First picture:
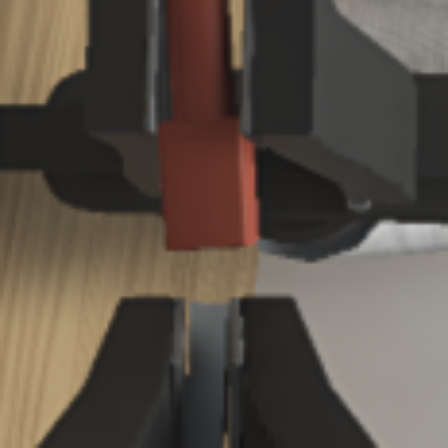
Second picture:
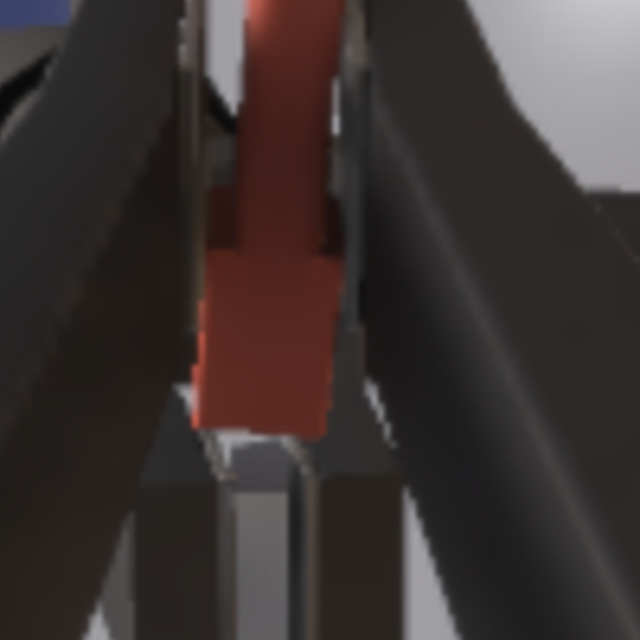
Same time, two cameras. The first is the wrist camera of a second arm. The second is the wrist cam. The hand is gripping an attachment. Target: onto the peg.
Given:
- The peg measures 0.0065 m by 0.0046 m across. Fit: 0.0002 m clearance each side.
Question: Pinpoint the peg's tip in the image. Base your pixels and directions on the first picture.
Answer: [210, 303]
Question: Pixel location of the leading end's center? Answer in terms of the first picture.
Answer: [213, 246]
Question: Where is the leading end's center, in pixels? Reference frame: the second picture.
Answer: [259, 398]
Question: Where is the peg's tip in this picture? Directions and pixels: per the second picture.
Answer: [259, 467]
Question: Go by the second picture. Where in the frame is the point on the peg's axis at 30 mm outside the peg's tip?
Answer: [259, 139]
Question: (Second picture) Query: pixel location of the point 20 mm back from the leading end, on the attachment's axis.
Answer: [280, 162]
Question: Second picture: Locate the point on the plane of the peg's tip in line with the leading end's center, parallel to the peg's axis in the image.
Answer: [259, 466]
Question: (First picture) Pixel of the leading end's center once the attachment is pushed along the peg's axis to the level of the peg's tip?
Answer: [210, 303]
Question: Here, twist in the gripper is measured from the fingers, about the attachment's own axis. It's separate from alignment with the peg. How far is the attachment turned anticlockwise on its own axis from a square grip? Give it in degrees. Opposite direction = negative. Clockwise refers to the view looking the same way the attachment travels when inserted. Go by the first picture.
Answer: 0
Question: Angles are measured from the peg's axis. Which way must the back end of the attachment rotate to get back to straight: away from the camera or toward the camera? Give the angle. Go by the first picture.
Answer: Away from the camera, 7°
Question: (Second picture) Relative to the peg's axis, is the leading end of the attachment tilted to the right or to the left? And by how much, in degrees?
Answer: 4 degrees left
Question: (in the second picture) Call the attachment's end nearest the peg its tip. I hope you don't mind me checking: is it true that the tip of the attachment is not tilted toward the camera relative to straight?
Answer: No
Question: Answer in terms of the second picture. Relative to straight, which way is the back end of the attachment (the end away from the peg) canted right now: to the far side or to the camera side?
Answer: Far side
